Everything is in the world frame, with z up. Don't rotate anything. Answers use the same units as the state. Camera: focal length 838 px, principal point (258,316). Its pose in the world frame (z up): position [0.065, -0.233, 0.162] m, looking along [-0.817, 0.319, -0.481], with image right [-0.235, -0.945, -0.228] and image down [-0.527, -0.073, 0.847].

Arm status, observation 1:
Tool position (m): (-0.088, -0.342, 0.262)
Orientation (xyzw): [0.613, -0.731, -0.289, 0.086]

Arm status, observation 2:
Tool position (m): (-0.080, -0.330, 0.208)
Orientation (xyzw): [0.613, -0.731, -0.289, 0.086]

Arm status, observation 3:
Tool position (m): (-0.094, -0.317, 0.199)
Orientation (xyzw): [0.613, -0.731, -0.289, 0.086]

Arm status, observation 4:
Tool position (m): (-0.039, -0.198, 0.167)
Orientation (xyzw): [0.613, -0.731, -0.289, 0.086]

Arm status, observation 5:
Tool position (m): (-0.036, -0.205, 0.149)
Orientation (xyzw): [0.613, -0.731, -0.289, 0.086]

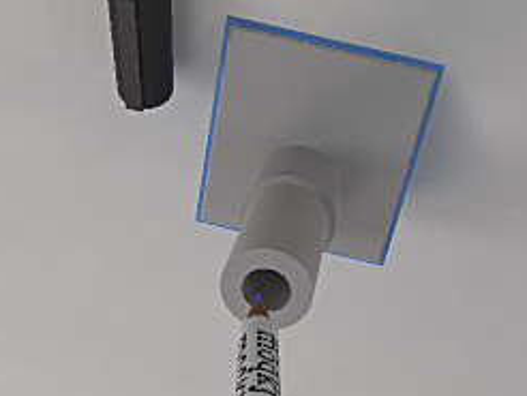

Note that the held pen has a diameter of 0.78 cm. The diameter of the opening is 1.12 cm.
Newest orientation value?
[0.613, -0.731, -0.289, 0.086]
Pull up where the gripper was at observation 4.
(-0.039, -0.198, 0.167)
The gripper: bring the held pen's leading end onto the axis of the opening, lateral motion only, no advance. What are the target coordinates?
(-0.037, -0.206, 0.149)
